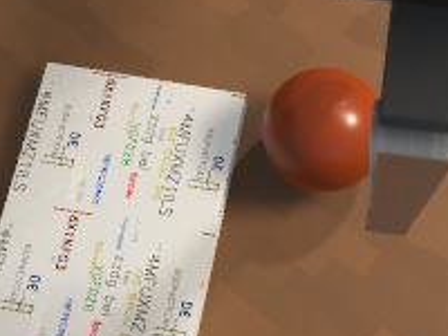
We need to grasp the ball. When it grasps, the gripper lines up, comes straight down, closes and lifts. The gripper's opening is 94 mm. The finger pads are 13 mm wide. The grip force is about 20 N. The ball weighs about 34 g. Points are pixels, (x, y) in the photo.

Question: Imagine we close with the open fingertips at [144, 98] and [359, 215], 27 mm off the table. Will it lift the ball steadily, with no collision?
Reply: No.
